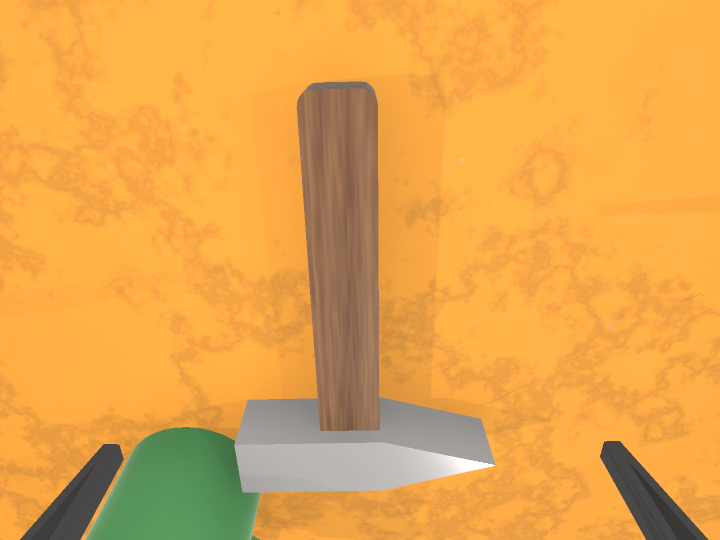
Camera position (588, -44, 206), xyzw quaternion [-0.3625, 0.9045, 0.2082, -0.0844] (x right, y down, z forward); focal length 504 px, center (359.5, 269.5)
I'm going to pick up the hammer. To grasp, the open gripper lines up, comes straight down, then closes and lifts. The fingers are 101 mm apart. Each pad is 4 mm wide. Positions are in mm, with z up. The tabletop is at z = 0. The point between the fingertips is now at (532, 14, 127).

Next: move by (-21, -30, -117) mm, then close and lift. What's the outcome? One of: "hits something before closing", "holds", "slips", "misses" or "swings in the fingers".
hits something before closing

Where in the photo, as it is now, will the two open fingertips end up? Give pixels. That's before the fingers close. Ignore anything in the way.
(325, 223) and (569, 221)
